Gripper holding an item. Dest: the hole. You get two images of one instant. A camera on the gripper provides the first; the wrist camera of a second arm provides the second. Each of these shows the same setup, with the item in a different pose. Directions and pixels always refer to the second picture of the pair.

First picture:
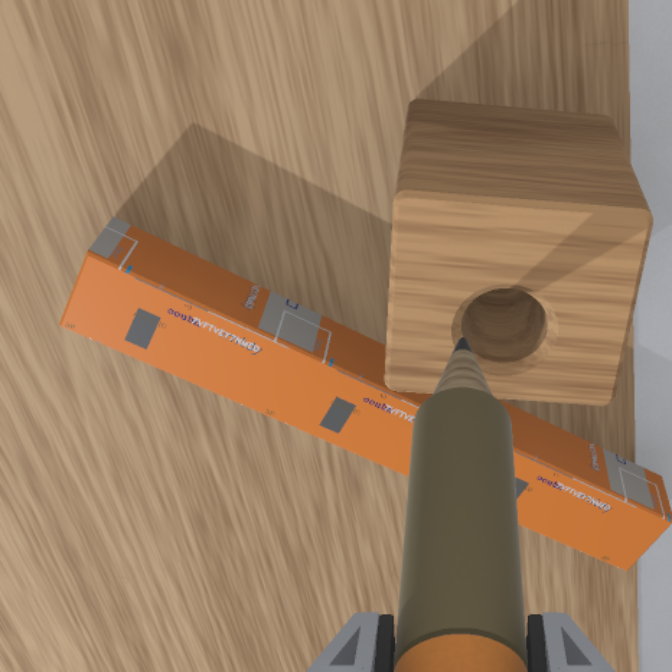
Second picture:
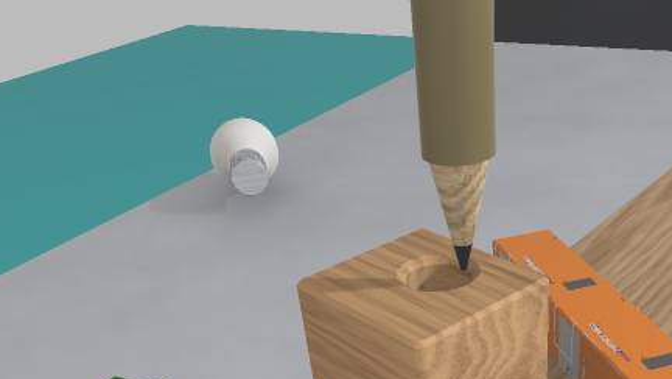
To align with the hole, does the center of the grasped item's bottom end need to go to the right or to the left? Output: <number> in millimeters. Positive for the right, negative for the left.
-6
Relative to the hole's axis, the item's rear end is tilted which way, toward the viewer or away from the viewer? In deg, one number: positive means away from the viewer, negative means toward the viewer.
0
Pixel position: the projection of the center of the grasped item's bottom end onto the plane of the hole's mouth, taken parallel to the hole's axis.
[464, 280]
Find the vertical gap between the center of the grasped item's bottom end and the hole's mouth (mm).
3

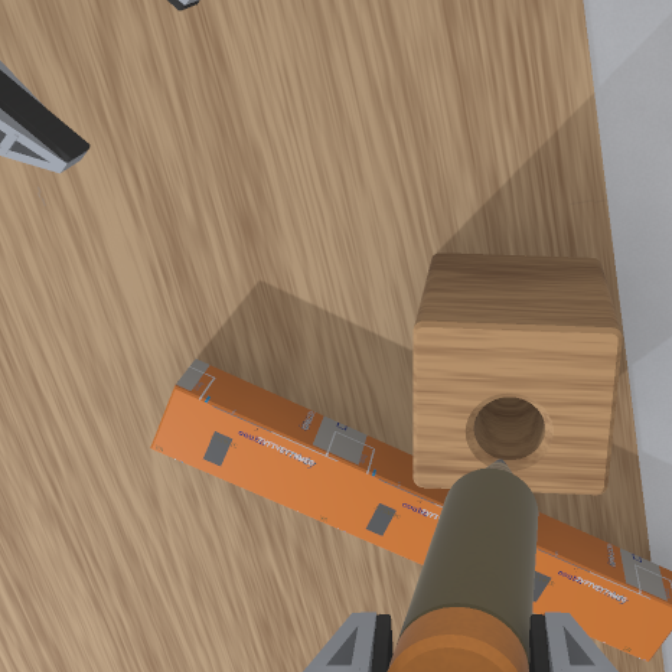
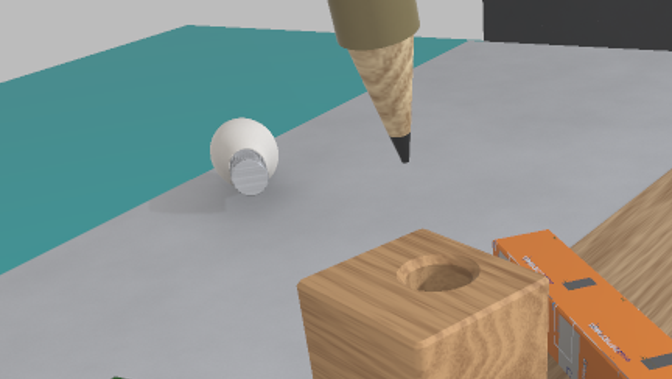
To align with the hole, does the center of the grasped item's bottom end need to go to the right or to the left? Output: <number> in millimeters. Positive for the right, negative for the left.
+6
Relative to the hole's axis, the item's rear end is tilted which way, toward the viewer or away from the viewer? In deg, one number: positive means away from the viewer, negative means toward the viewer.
-10
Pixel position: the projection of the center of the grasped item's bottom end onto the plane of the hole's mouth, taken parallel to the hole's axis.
[416, 287]
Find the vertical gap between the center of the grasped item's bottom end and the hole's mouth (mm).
30

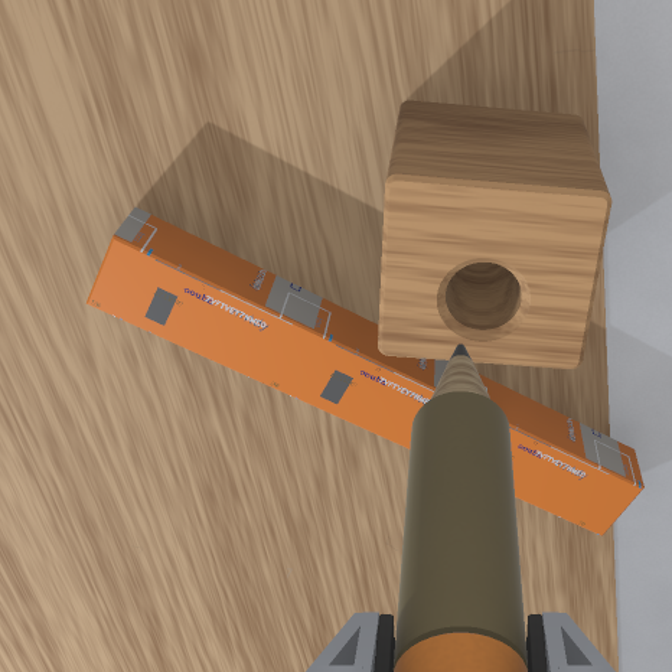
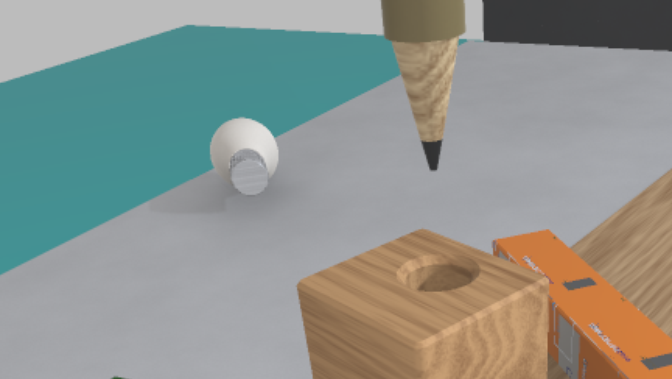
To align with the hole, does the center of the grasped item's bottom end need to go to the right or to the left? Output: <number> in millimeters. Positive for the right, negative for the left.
0
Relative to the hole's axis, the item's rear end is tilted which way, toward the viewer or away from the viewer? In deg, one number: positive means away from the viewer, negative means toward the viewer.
0
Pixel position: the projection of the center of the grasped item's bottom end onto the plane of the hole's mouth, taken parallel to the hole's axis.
[440, 284]
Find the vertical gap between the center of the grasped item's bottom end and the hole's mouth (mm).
28

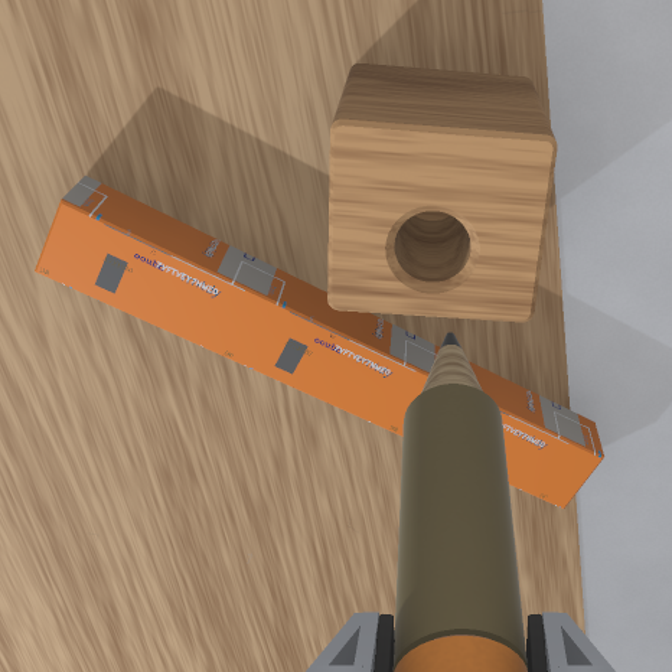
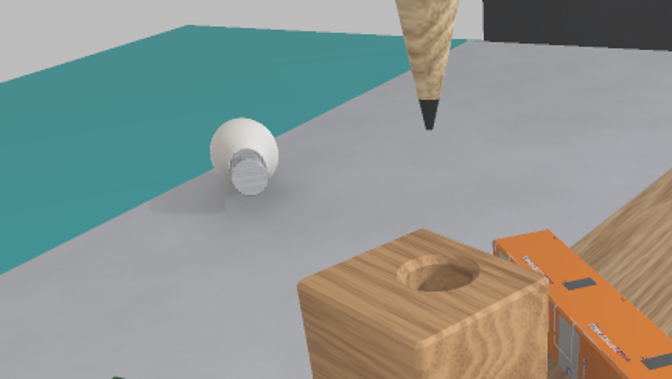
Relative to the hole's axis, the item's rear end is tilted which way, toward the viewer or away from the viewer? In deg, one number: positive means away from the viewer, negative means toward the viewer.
+3
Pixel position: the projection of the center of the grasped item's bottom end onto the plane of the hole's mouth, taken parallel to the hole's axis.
[438, 263]
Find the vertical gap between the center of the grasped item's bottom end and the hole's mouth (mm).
33

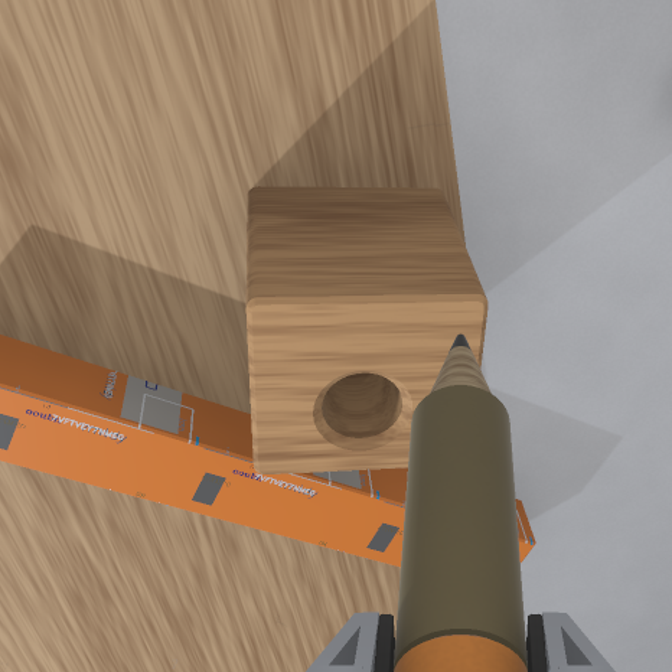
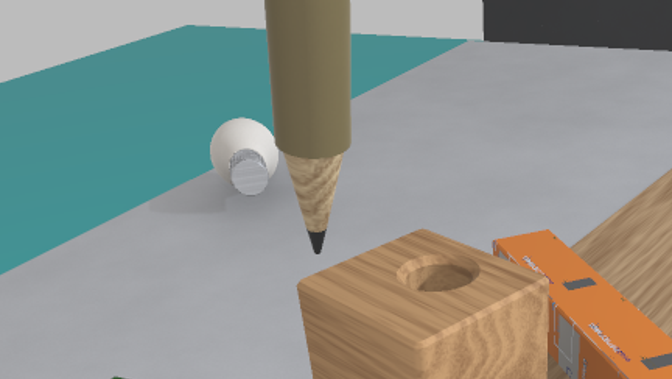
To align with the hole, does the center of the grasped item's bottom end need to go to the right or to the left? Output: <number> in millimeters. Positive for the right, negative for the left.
+28
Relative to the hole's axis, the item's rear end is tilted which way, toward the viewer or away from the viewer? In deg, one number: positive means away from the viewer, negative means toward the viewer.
-8
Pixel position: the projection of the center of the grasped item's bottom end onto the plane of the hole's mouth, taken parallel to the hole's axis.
[322, 283]
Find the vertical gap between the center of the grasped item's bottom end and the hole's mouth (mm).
8

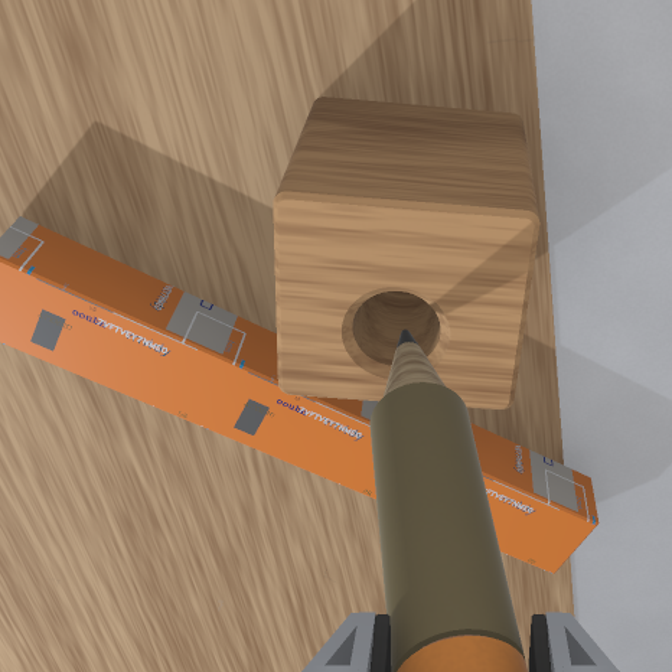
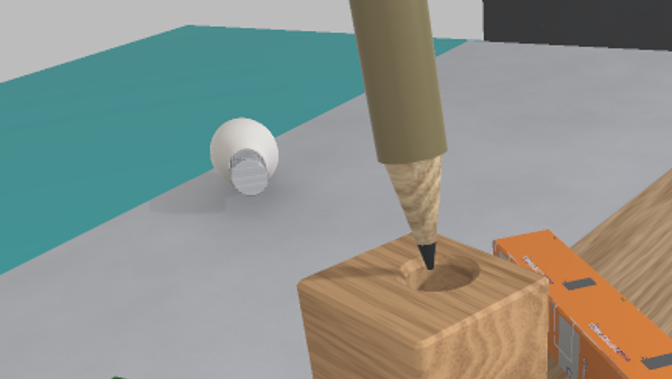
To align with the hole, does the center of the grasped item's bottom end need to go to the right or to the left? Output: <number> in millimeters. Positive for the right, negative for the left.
+2
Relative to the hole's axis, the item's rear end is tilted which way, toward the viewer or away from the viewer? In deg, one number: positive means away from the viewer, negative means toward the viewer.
+6
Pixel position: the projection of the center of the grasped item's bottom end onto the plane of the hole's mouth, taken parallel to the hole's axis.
[430, 271]
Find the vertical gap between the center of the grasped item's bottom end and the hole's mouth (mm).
1
